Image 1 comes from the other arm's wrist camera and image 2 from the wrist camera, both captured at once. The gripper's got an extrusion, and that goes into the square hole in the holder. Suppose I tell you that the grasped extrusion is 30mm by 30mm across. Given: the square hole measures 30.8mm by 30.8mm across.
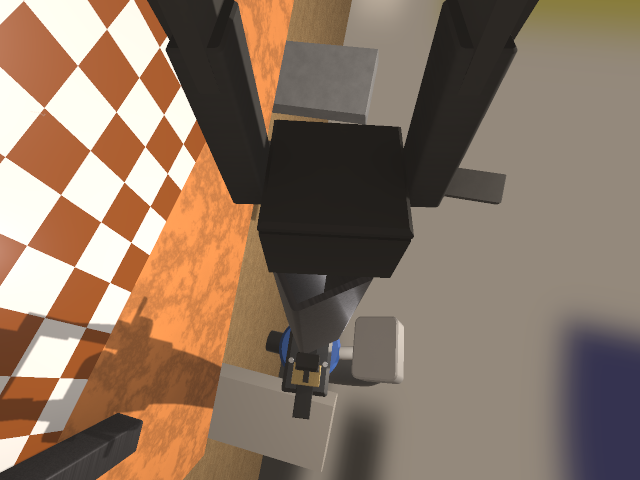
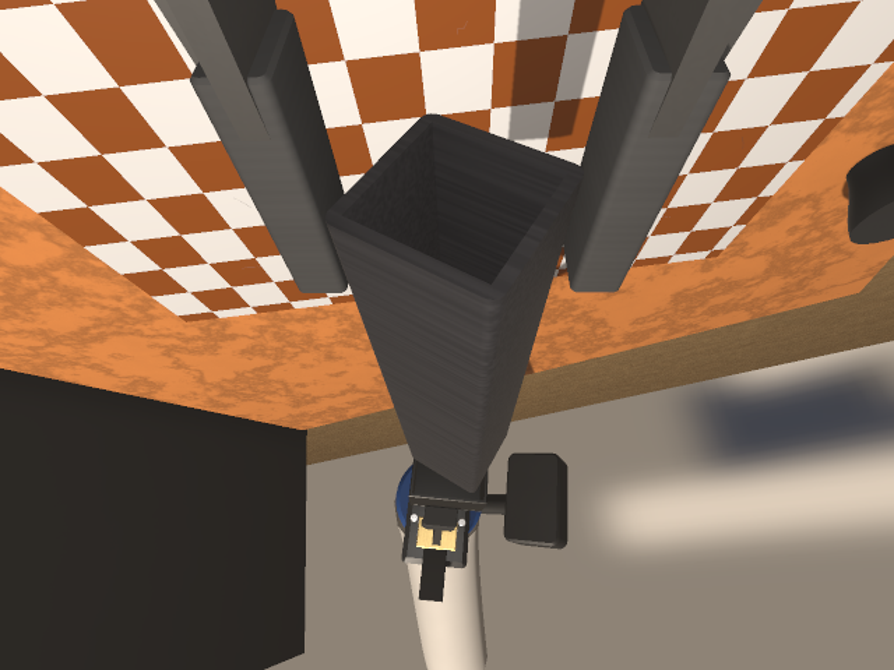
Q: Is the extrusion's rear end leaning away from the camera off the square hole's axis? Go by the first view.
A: Yes
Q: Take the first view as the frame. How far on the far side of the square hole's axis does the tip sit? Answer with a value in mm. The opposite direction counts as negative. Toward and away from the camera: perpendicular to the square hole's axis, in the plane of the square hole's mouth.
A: -2.7
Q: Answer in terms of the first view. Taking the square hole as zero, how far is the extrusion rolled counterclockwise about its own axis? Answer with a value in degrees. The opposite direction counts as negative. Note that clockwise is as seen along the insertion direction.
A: -26
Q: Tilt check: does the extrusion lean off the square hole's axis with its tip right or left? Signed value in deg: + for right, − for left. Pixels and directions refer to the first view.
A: 0
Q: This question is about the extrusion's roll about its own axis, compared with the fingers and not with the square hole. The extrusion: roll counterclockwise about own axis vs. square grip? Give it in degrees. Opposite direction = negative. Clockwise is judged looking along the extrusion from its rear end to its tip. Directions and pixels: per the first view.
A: -31
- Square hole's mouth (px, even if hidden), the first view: (331, 224)
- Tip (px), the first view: (317, 256)
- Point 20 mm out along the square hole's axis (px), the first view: (327, 255)
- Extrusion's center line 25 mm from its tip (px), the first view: (316, 279)
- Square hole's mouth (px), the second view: (451, 460)
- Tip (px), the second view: (460, 443)
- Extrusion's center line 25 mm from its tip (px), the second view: (459, 423)
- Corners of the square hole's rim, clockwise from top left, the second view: (420, 424), (487, 430), (484, 500), (412, 493)
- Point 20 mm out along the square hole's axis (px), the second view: (453, 448)
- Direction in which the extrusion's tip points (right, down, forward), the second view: [0.02, 0.49, 0.87]
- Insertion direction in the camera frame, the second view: [-0.05, 0.48, 0.88]
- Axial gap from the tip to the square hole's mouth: 16.1 mm
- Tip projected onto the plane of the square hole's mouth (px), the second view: (457, 453)
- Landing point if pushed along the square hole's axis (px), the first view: (318, 231)
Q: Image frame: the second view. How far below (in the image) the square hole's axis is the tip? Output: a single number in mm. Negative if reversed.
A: -3.3
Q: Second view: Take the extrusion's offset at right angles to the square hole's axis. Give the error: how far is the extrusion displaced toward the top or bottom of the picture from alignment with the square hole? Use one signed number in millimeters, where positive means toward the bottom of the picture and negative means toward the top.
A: -3.3 mm
